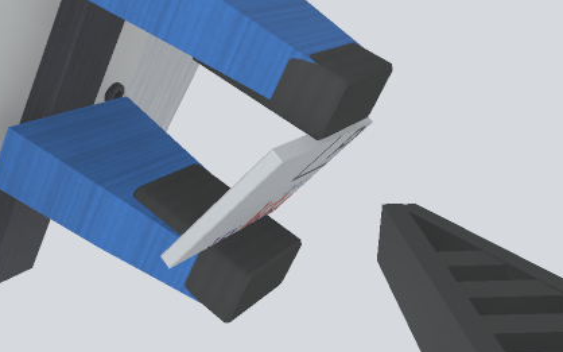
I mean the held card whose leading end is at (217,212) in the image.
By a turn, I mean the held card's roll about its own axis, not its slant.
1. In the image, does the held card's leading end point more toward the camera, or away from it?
toward
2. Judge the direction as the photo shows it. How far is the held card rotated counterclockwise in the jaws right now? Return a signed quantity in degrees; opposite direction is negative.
-18
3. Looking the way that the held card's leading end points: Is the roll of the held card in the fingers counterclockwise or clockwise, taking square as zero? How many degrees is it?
counterclockwise, 18°
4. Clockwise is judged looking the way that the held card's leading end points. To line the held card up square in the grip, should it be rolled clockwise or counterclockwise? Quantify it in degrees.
clockwise, 18°
